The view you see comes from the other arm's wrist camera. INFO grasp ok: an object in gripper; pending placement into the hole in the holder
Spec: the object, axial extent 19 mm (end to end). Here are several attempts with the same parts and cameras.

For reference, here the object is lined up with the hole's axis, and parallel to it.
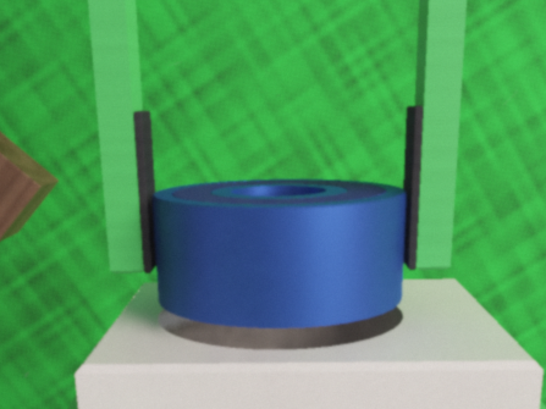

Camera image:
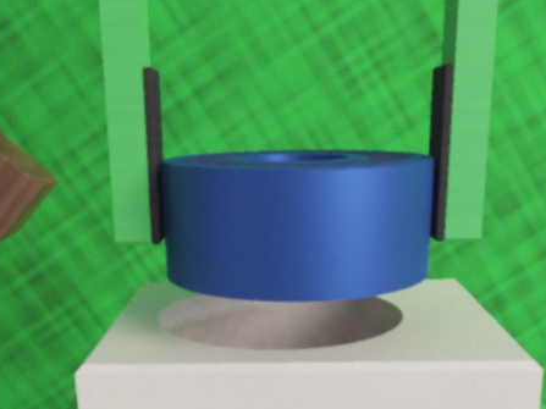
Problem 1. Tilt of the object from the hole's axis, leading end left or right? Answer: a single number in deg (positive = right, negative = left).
0.0

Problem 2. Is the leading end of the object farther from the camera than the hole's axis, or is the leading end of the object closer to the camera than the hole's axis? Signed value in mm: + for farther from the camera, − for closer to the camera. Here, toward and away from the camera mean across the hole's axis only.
-7.9

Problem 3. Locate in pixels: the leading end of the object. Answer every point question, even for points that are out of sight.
(296, 270)

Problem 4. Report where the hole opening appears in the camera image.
(280, 313)

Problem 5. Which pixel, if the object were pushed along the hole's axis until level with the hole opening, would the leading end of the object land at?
(296, 324)

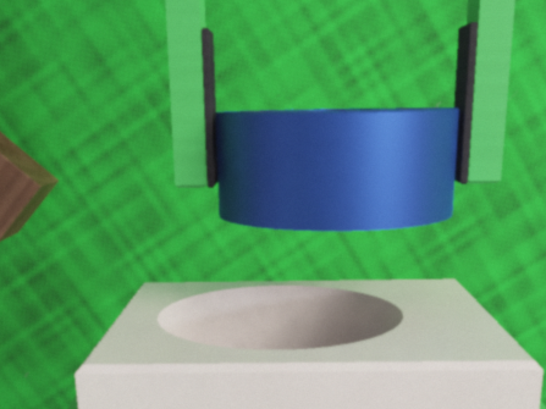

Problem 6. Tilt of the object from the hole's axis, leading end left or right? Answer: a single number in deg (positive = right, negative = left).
0.0

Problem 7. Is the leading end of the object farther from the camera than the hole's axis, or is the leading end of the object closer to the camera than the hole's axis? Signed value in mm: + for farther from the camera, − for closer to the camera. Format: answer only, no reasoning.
12.1

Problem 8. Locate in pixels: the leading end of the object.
(334, 212)

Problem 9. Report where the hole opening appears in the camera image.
(280, 313)

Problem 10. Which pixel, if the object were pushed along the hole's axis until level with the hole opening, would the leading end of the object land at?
(333, 297)

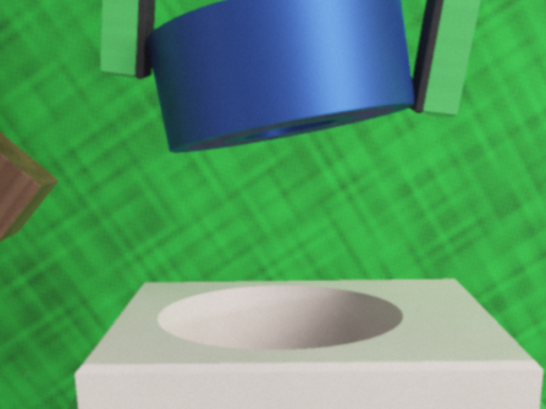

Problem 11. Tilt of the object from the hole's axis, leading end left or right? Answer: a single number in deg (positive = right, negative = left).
9.5

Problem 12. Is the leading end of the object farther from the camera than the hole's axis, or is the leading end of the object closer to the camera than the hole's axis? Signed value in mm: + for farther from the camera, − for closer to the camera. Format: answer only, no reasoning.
6.6

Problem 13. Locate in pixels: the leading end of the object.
(290, 129)

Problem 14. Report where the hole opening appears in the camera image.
(280, 313)

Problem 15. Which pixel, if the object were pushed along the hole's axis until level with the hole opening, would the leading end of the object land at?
(291, 304)

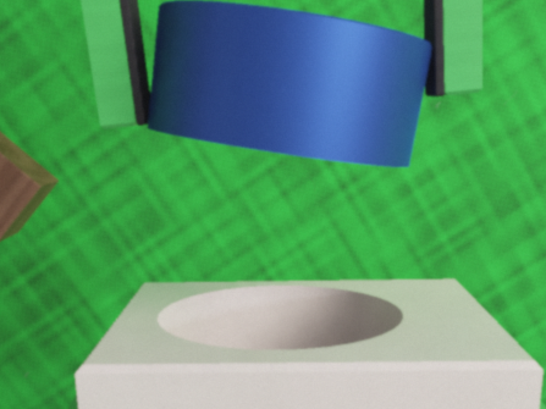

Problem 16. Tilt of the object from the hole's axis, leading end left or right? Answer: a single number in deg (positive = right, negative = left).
-9.0

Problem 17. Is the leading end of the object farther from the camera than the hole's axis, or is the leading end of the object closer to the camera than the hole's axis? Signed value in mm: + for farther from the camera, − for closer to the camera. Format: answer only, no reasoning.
-2.8

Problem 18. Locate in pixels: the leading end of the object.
(278, 146)

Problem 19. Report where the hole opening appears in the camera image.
(280, 313)

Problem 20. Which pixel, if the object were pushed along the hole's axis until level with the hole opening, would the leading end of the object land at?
(280, 317)

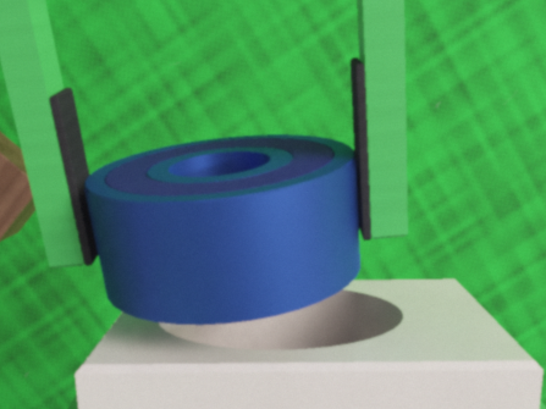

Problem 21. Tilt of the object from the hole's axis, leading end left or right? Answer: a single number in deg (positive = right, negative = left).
4.8

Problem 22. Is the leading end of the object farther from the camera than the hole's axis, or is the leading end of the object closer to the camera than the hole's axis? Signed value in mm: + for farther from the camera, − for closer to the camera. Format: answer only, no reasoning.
-5.9

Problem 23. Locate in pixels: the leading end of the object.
(233, 271)

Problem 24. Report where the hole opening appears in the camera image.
(280, 313)

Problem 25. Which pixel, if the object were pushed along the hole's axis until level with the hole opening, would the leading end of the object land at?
(234, 322)

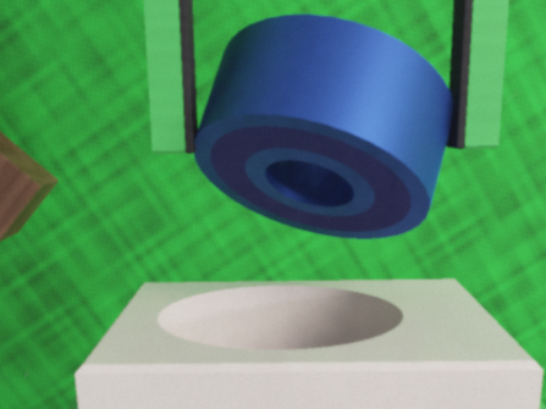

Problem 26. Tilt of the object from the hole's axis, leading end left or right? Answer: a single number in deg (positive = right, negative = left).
-15.7

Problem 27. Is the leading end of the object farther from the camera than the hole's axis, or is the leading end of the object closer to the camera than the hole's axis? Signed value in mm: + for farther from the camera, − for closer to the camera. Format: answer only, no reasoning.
5.7

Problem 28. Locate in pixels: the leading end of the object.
(309, 184)

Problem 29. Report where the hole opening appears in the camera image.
(280, 313)

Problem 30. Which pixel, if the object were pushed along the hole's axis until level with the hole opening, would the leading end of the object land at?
(309, 305)

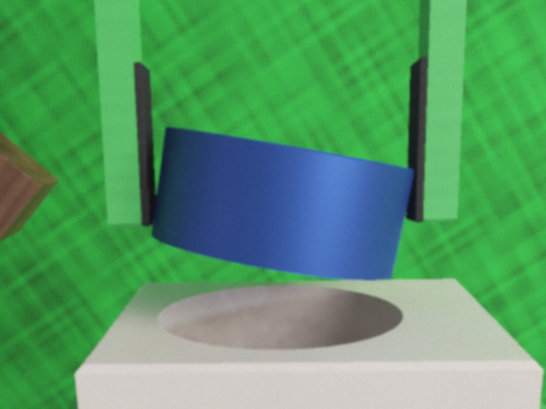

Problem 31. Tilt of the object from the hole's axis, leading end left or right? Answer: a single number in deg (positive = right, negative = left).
-10.5

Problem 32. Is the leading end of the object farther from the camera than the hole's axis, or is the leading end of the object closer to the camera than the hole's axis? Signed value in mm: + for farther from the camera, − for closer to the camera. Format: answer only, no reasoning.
1.9

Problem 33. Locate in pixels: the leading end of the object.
(272, 253)

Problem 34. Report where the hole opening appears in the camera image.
(280, 313)

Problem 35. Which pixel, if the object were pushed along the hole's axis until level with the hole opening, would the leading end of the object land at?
(273, 310)
